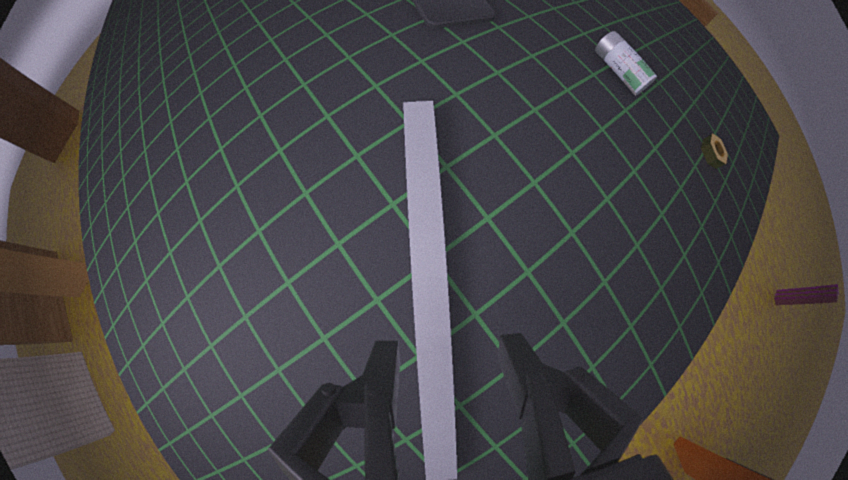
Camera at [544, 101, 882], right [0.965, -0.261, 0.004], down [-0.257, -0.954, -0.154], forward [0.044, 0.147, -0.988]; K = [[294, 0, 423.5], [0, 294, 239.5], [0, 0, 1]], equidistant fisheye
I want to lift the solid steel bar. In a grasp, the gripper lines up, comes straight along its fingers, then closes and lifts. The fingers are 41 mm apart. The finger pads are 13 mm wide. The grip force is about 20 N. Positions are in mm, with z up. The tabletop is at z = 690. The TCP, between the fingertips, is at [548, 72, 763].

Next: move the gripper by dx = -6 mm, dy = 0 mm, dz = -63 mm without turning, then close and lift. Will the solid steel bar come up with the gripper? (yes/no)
yes

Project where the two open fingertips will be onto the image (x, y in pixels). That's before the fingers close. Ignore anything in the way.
[397, 332] and [463, 329]

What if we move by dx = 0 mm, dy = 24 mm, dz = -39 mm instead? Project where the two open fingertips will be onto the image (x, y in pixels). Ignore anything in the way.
[393, 293] and [469, 290]

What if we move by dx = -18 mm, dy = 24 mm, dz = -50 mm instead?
[365, 300] and [436, 298]
